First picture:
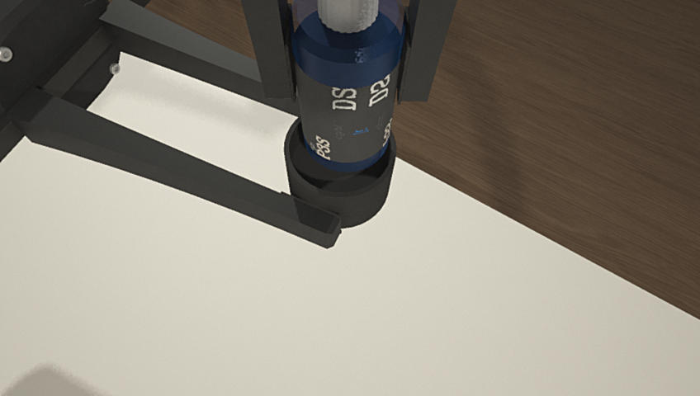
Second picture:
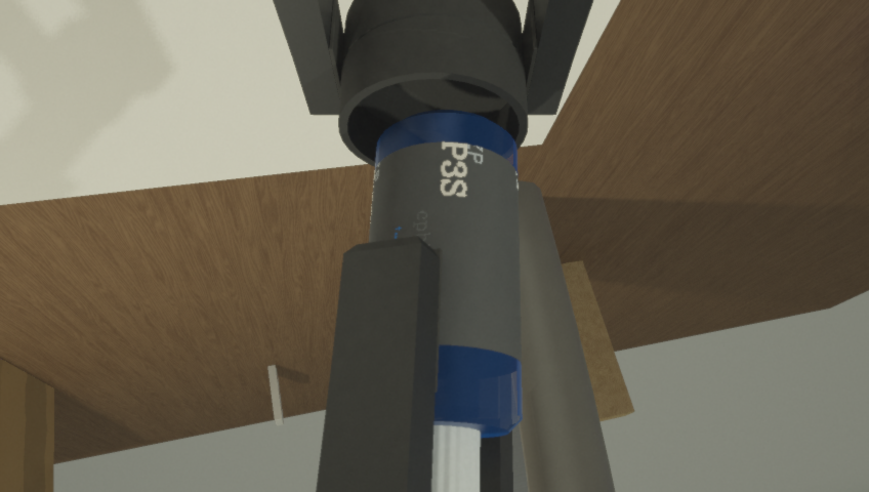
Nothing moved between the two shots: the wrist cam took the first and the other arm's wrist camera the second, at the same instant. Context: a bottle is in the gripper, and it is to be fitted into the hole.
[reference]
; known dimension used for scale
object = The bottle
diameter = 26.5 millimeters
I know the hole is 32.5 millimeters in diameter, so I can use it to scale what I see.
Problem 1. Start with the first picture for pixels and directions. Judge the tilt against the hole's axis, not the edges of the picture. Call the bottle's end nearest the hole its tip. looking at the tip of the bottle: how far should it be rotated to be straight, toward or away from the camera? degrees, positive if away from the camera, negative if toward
-1.7°
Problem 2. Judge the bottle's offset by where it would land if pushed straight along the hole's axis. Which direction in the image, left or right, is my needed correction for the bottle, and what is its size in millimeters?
Left, 1.8 mm
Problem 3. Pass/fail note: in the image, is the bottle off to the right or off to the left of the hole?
Off to the right
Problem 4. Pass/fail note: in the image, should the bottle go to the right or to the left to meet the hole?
To the left
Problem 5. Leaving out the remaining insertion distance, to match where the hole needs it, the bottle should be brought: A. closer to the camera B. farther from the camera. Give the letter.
A
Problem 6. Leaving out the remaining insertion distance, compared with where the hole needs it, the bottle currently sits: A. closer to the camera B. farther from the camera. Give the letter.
B
